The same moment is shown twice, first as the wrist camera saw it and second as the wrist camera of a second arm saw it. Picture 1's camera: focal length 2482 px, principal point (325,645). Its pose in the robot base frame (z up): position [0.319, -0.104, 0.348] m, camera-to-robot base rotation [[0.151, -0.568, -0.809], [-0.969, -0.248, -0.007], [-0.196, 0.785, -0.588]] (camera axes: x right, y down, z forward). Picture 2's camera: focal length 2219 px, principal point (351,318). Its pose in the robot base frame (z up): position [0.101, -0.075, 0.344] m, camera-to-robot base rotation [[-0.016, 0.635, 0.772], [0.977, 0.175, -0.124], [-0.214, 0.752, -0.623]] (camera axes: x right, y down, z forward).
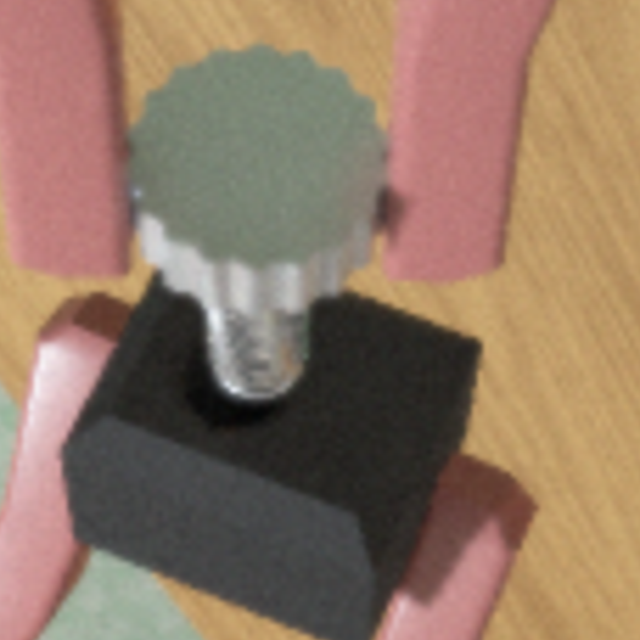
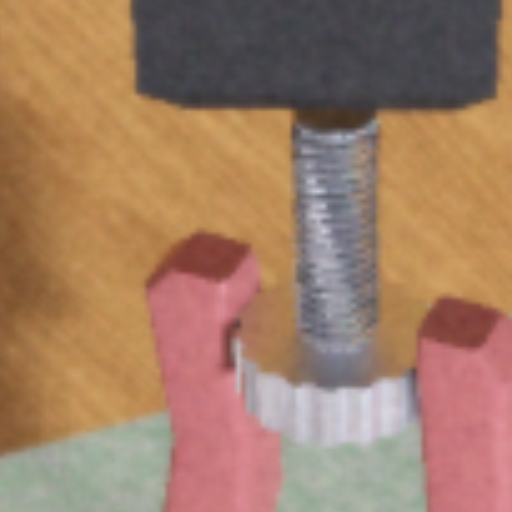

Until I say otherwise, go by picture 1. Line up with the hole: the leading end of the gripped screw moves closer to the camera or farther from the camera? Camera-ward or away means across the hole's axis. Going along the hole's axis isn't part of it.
Farther

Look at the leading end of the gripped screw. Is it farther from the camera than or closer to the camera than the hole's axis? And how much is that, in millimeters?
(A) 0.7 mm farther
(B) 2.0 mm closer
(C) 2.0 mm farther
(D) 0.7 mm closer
D

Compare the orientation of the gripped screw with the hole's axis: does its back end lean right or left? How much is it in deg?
0 degrees
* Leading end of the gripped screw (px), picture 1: (257,358)
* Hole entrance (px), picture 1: (233,375)
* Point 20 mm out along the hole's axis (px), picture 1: (231,204)
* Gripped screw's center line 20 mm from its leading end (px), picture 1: (258,180)
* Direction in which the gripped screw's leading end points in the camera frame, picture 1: [-0.03, 0.38, 0.93]
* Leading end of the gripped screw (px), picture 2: (334,111)
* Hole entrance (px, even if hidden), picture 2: (359,64)
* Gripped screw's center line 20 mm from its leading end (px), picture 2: (337,355)
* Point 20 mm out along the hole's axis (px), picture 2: (360,314)
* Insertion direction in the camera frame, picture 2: [0.00, -0.81, -0.59]
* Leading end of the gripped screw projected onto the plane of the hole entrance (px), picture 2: (334,64)
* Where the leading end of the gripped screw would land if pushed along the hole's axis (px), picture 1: (256,385)
